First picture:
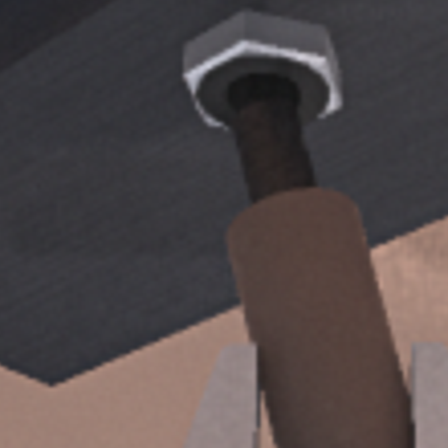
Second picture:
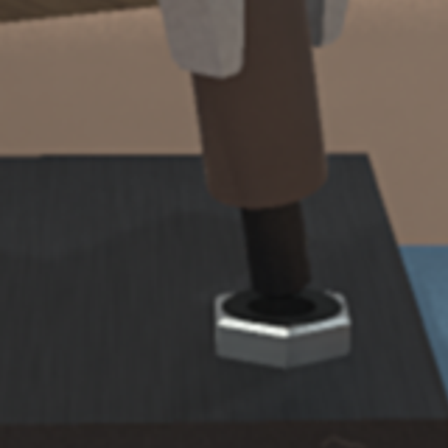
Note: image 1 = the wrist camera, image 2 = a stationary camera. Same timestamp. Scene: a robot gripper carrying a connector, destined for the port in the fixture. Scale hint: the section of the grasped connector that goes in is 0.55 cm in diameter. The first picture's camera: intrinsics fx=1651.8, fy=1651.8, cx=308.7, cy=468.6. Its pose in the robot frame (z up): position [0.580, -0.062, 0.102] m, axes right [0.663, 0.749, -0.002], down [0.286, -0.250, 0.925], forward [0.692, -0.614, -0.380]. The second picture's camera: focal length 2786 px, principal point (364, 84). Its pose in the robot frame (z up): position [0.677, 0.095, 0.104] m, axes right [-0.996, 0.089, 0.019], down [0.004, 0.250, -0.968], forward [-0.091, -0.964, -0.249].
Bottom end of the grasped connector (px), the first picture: (263, 112)
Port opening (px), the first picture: (263, 95)
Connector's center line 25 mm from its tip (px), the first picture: (332, 384)
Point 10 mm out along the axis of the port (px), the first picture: (261, 201)
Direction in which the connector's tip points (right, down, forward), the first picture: [-0.22, -0.90, 0.38]
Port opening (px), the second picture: (281, 306)
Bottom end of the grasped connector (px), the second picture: (282, 289)
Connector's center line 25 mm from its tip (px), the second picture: (247, 33)
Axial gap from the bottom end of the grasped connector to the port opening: 1.6 mm
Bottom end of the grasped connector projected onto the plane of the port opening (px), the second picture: (282, 306)
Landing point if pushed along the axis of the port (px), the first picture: (263, 95)

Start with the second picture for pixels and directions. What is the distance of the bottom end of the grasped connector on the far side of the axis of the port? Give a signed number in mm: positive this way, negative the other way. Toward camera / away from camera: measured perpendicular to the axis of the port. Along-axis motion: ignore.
0.0

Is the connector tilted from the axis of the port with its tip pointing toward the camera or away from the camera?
Away

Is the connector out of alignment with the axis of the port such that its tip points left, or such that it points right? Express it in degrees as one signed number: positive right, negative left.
7

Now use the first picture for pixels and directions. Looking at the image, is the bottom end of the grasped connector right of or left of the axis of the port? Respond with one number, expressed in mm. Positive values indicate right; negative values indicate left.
0.0

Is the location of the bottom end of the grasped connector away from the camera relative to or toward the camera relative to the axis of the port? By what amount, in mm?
0.0 mm
